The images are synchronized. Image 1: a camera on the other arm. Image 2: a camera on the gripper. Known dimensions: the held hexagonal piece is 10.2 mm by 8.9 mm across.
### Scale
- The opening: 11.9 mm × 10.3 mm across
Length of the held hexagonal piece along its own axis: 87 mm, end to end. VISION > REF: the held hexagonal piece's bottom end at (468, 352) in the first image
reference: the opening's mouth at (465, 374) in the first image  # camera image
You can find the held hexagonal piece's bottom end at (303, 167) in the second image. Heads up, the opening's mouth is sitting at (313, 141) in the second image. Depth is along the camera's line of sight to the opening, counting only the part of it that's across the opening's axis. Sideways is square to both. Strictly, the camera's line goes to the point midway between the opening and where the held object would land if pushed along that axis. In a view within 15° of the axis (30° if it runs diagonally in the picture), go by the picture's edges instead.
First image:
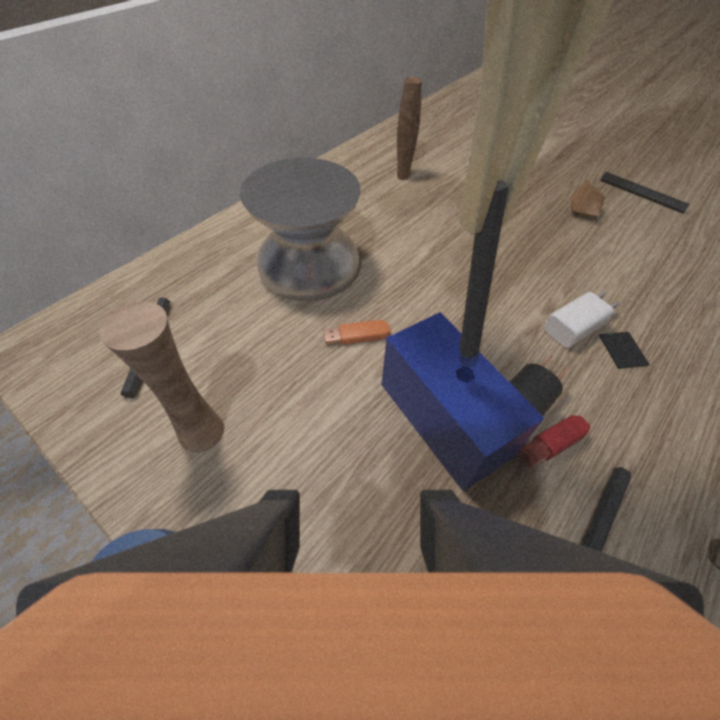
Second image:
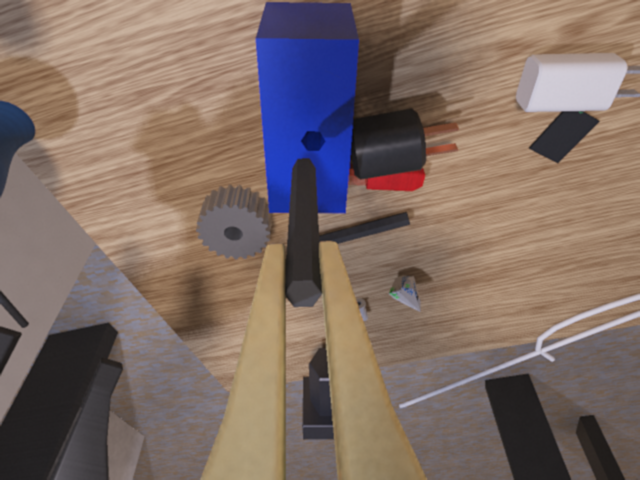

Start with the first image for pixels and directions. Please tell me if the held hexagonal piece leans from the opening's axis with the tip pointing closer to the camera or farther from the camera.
closer
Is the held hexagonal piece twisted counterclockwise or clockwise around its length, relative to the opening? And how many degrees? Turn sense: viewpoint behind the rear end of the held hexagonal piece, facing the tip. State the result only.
1° counterclockwise
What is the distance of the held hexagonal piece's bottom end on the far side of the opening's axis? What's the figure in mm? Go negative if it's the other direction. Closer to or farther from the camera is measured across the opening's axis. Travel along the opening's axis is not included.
-3.1
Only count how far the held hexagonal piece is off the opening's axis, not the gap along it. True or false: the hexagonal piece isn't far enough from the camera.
True
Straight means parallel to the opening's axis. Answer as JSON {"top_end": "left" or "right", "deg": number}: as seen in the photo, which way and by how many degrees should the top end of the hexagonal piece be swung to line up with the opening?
{"top_end": "right", "deg": 8}
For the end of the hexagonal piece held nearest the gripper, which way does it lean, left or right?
left
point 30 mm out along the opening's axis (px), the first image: (478, 341)
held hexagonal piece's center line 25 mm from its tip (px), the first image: (474, 314)
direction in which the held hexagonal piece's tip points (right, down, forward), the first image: [0.07, 0.71, 0.70]
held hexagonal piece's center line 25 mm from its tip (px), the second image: (303, 192)
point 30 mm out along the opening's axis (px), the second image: (313, 177)
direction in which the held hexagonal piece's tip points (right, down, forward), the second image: [-0.03, -0.54, 0.84]
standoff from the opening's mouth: 23.5 mm
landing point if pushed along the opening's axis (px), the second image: (304, 140)
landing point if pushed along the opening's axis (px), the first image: (459, 377)
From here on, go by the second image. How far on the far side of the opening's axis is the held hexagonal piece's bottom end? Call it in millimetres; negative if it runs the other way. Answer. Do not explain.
-0.4
